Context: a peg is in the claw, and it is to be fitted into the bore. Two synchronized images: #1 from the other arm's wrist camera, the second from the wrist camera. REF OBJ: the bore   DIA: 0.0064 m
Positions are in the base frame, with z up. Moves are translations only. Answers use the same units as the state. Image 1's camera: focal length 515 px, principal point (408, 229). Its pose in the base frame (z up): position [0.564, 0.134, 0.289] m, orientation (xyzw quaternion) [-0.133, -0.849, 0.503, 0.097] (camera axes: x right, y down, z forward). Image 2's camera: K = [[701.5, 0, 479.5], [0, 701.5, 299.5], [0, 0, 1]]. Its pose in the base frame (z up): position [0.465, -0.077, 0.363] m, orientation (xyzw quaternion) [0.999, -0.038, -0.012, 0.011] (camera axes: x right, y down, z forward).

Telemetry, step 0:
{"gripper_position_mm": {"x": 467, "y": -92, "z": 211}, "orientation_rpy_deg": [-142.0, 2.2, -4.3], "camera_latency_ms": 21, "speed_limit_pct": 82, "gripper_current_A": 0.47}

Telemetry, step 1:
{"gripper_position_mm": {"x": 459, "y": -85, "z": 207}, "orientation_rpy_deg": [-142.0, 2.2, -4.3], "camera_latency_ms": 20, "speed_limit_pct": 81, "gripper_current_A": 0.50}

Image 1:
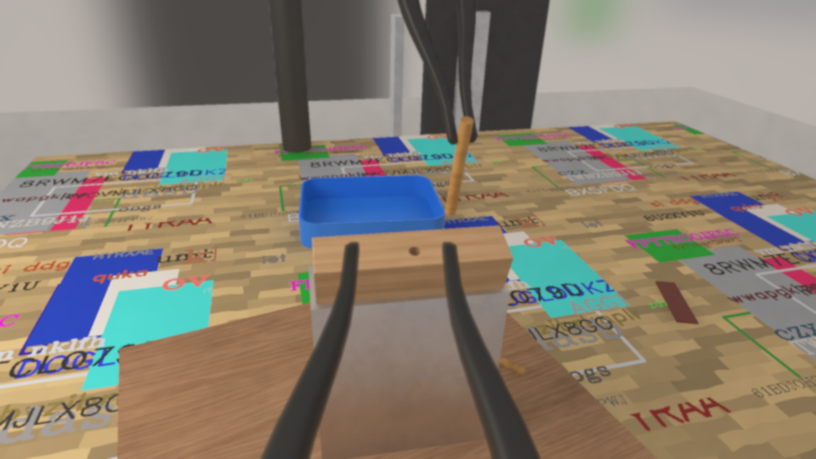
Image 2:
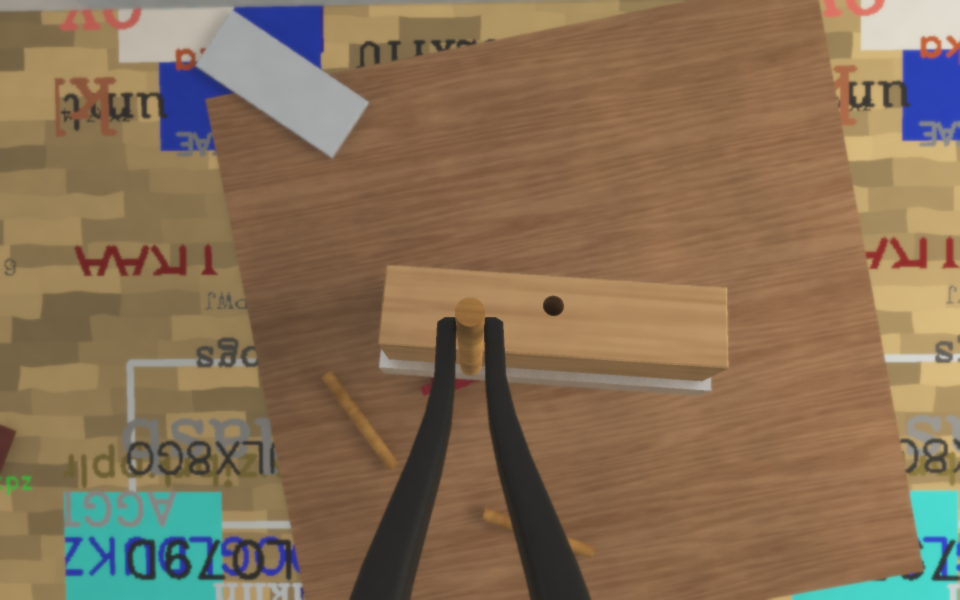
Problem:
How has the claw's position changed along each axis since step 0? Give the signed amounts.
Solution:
{"x": -8, "y": 7, "z": -4}

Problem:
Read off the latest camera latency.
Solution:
20 ms

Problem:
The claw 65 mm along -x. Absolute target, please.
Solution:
{"x": 394, "y": -85, "z": 207}

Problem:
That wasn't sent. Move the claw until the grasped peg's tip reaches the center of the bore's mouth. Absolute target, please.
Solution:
{"x": 485, "y": -70, "z": 194}
